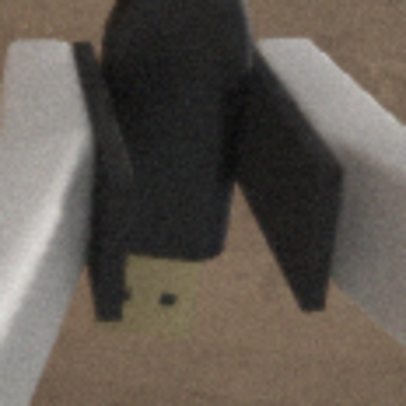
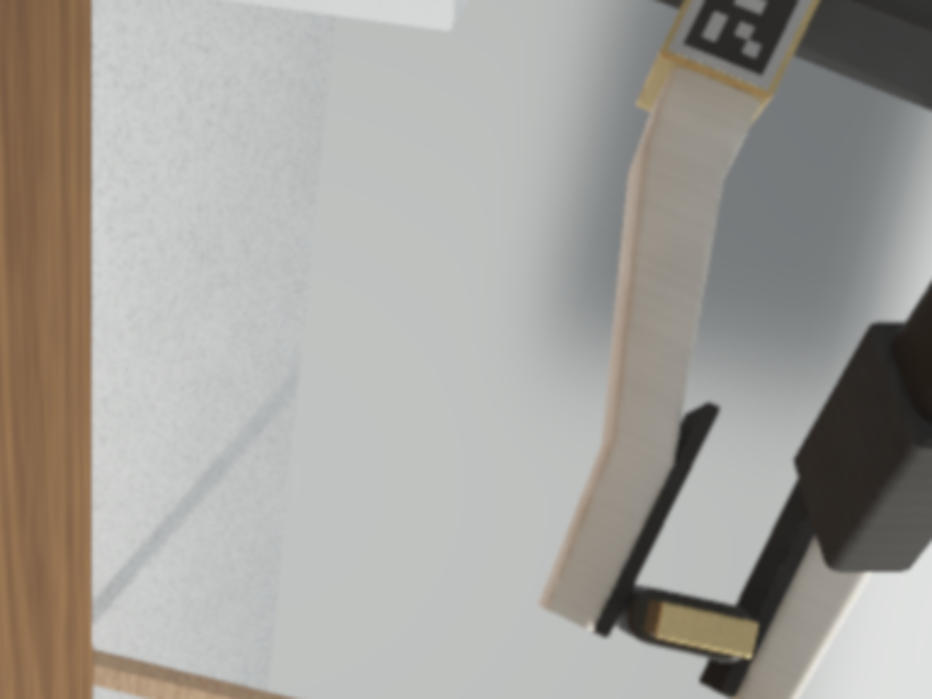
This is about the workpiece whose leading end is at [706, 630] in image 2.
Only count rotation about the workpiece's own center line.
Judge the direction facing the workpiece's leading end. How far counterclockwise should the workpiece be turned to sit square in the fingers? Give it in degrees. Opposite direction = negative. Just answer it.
-14

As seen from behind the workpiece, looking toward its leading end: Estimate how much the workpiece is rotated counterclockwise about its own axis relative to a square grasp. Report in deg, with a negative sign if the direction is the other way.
-14

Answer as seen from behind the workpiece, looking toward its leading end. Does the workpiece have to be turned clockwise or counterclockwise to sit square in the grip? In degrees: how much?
counterclockwise, 14°

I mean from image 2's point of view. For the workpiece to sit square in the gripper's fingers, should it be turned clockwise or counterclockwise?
clockwise
